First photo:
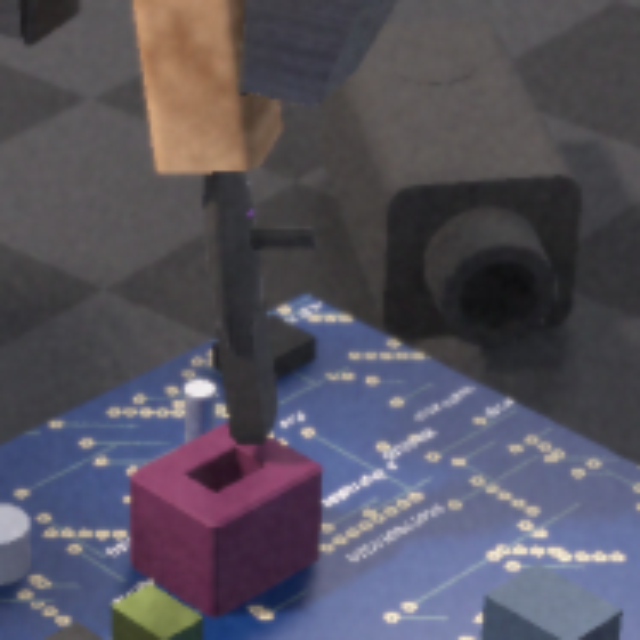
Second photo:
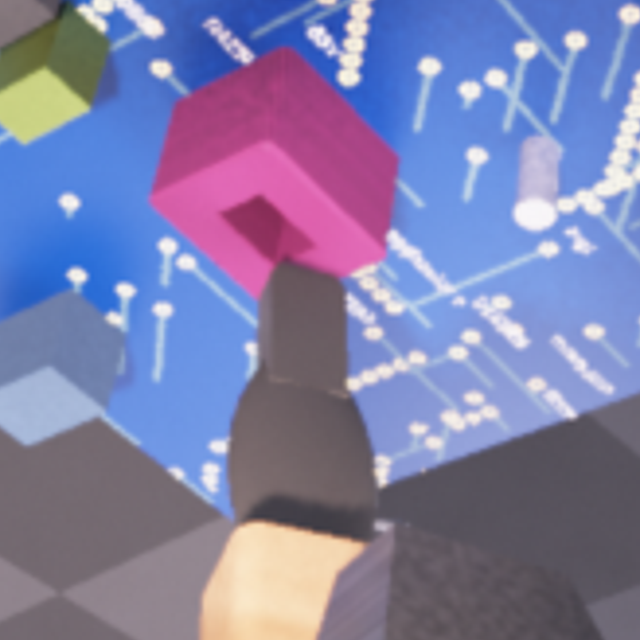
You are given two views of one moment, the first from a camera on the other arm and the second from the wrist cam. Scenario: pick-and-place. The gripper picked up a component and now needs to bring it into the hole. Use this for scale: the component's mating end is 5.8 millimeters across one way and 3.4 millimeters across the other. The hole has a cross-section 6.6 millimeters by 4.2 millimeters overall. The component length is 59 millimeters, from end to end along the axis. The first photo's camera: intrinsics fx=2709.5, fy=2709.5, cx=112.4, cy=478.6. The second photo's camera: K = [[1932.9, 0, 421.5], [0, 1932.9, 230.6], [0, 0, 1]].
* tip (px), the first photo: [256, 435]
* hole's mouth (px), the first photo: [226, 468]
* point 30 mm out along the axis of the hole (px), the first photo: [227, 180]
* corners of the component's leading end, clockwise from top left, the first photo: [248, 425], [273, 425], [263, 445], [237, 445]
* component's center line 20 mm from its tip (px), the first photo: [230, 236]
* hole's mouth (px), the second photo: [267, 232]
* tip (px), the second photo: [301, 280]
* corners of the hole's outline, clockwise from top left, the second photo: [217, 215], [260, 195], [317, 248], [274, 267]
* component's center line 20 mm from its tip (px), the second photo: [302, 483]
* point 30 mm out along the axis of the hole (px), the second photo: [197, 578]
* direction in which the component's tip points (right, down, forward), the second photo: [-0.05, -0.66, 0.75]
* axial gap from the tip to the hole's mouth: 1.7 mm
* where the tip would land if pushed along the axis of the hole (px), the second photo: [304, 263]
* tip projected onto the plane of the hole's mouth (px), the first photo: [255, 450]
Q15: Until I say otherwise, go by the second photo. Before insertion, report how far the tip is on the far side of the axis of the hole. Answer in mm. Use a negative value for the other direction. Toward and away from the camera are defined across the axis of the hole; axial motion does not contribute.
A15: 2.6
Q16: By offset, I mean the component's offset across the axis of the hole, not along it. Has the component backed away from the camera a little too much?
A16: Yes
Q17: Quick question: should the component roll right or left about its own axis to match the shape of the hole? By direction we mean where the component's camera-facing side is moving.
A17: right
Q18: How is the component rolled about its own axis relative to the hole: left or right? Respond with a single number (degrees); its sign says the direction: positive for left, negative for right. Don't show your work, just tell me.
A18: 33
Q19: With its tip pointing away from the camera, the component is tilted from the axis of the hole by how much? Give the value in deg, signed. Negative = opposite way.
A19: 7
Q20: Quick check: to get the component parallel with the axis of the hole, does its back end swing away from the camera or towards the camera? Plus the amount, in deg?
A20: 7° away
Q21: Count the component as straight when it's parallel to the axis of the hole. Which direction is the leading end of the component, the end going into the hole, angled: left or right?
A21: left
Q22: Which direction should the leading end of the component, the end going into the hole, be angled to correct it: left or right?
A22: right
